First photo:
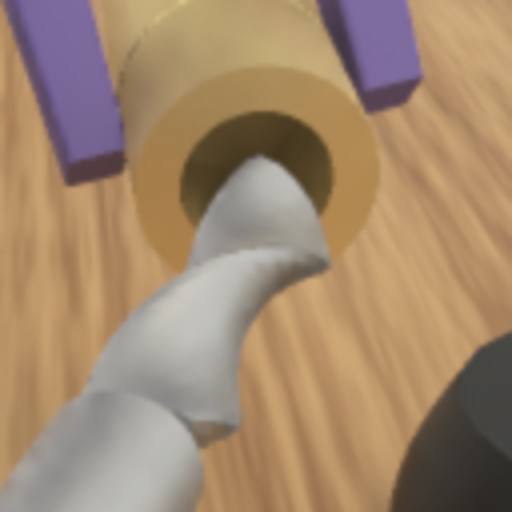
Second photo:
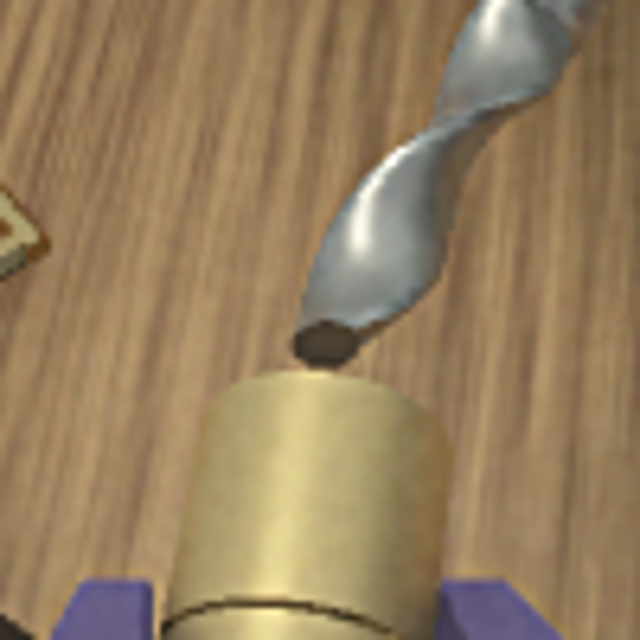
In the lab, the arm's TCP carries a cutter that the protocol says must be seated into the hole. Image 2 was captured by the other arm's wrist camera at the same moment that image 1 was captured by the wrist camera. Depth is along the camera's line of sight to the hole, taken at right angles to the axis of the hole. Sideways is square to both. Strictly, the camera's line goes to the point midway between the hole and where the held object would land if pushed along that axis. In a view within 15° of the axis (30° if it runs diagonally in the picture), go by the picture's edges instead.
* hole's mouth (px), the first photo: (256, 184)
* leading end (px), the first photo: (284, 214)
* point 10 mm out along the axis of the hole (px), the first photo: (269, 226)
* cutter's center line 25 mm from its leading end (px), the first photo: (214, 322)
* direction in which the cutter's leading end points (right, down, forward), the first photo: [0.37, -0.54, 0.76]
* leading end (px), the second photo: (325, 345)
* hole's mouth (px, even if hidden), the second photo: (325, 445)
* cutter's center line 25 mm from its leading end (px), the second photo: (435, 172)
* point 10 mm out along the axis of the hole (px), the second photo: (337, 362)
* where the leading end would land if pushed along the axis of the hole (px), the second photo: (311, 435)
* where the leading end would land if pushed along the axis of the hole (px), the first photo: (269, 168)

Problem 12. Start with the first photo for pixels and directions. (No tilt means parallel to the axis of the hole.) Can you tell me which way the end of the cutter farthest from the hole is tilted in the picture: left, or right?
Left

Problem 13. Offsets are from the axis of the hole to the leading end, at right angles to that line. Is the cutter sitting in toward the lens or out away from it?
in

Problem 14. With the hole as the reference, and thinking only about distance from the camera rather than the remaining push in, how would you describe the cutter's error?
Closer to the camera than the target

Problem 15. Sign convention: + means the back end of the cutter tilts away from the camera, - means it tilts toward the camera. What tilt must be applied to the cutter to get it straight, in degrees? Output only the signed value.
+10

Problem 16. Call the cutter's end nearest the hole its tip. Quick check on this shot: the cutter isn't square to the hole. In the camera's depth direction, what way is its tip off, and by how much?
Away from the camera, 10°

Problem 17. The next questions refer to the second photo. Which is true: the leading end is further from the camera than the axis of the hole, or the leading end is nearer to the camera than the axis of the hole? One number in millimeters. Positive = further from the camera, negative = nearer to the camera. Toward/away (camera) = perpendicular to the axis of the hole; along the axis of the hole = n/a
-1.4

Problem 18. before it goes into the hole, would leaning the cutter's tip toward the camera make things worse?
no

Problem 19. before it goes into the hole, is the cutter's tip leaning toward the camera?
no
